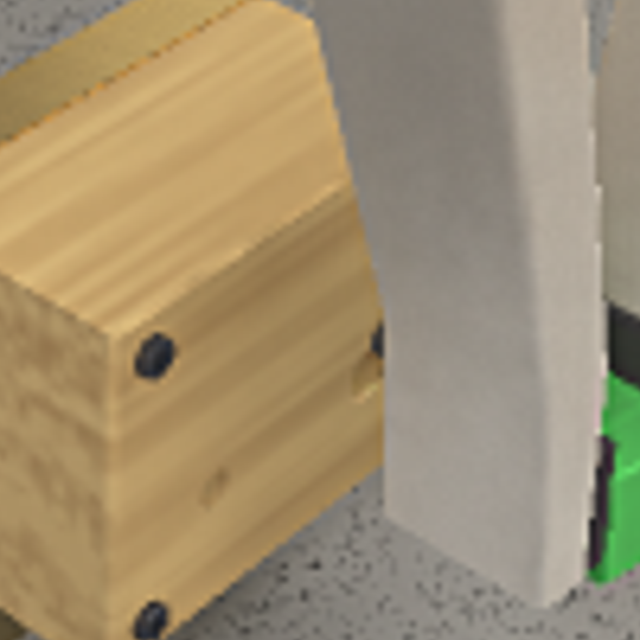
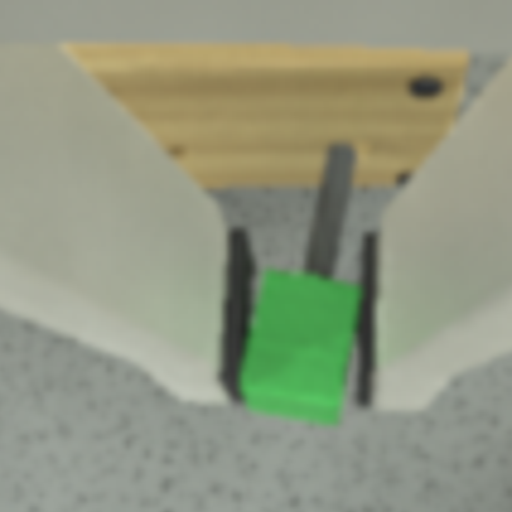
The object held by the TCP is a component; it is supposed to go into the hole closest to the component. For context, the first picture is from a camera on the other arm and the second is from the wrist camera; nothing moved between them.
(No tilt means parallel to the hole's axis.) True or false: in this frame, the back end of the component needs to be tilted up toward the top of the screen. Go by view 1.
True
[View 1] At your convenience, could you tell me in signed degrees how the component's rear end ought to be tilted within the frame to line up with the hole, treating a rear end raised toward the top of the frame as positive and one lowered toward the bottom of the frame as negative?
+4°
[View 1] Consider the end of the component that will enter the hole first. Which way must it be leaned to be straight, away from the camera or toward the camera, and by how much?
Toward the camera, 11°
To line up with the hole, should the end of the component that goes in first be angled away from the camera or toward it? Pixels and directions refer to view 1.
toward
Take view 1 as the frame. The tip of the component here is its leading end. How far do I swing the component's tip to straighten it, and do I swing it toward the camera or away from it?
11°, toward the camera
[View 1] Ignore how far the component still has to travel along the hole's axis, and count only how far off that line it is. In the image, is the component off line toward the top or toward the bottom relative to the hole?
Toward the top
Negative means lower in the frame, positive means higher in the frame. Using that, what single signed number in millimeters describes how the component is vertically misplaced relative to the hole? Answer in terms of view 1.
+4 mm
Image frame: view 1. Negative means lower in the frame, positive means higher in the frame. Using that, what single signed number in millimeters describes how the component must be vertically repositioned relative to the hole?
-4 mm
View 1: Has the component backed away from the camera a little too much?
No
